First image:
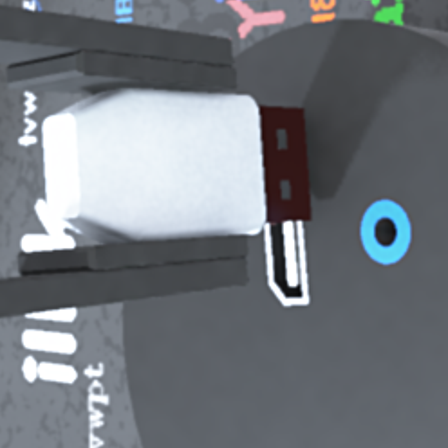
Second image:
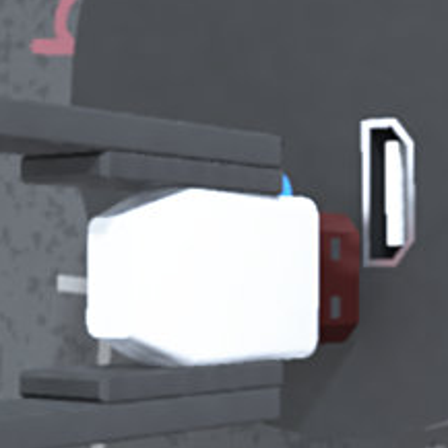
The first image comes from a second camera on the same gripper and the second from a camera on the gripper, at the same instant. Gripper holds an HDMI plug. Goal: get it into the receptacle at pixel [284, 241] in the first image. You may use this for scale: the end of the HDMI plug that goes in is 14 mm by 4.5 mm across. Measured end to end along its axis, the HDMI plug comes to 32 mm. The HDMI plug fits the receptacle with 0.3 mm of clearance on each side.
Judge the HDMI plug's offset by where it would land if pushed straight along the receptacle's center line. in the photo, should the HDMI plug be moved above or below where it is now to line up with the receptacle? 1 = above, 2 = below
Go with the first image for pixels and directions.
2

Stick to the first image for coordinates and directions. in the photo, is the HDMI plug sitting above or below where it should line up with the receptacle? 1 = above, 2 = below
1

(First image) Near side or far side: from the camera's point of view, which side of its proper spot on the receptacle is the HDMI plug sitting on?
Near side

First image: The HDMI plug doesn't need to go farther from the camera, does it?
Yes, it does.
